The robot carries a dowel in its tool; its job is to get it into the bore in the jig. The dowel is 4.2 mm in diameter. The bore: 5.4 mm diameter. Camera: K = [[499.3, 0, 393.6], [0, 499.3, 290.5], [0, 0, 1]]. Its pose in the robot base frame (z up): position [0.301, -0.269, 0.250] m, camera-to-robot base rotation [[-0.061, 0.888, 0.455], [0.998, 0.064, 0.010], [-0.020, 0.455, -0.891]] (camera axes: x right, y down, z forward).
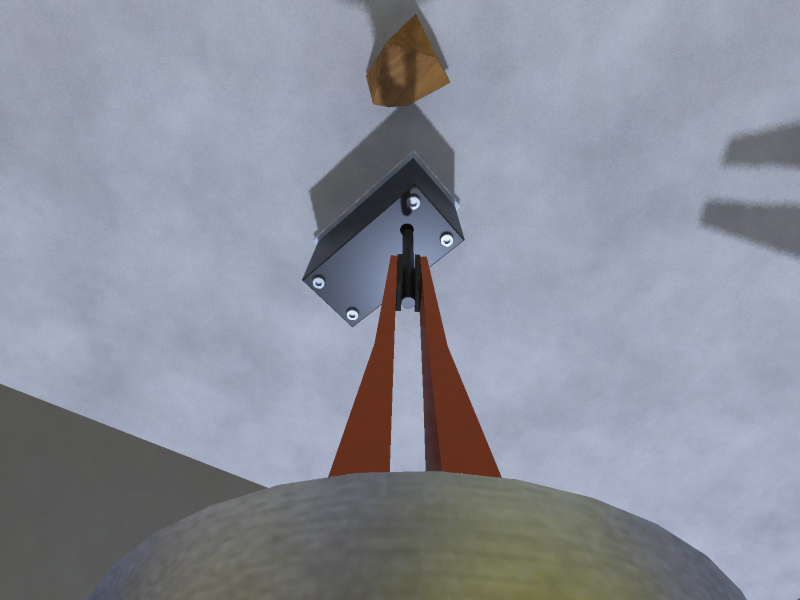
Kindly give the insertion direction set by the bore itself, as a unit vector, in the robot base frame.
[0.00, 0.00, -1.00]
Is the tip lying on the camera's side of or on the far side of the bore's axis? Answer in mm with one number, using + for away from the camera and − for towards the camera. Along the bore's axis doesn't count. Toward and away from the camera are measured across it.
-2
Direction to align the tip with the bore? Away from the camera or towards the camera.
away
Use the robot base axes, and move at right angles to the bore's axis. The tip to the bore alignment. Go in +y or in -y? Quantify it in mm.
0 mm
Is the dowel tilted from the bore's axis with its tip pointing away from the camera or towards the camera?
towards
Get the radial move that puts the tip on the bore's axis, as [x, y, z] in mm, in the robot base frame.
[2.4, -0.2, 0.0]
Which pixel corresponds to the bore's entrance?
[406, 229]
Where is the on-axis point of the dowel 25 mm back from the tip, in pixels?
[408, 262]
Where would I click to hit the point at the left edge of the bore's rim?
[400, 230]
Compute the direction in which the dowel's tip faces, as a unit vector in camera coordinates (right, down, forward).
[0.02, -0.50, 0.87]
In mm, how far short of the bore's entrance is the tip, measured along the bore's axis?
11 mm
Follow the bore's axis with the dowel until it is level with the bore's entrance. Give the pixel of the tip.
[407, 224]
